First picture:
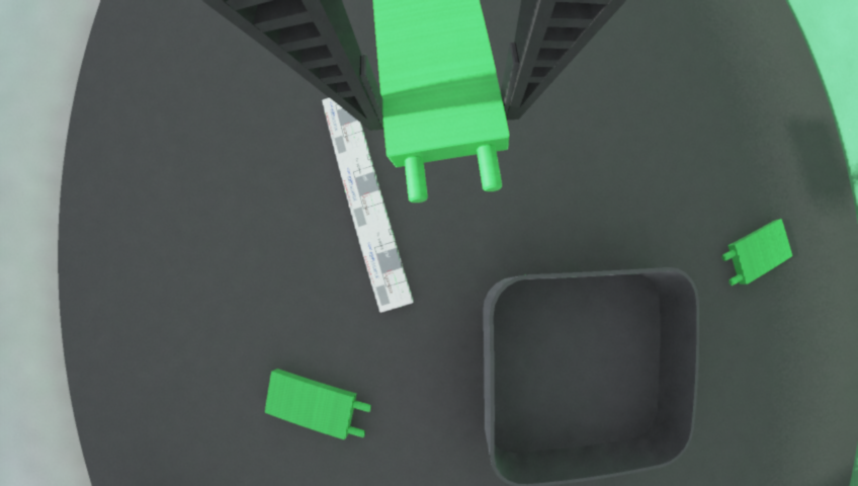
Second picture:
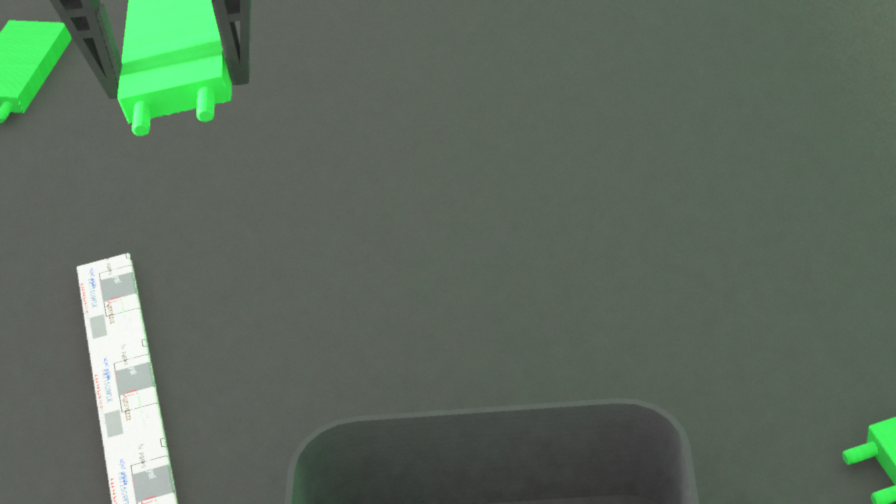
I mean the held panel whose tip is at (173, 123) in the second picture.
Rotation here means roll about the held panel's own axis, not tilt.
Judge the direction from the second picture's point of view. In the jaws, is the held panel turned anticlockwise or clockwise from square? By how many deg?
Anticlockwise, 5 degrees

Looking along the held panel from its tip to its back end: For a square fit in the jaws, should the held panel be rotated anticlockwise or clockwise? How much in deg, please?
Clockwise, 5 degrees

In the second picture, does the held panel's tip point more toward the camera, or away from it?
Toward

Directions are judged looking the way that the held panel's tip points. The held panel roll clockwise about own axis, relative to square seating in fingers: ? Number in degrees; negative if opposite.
5

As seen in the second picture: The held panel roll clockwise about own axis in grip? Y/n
No
